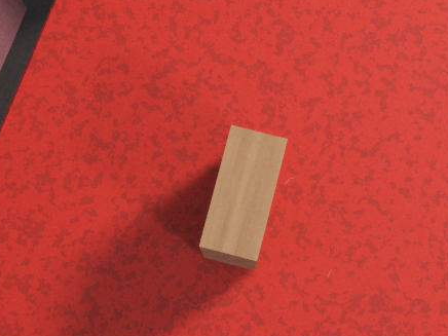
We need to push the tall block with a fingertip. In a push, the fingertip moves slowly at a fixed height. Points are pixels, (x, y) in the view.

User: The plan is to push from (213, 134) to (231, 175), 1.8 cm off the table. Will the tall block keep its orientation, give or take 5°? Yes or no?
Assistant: No
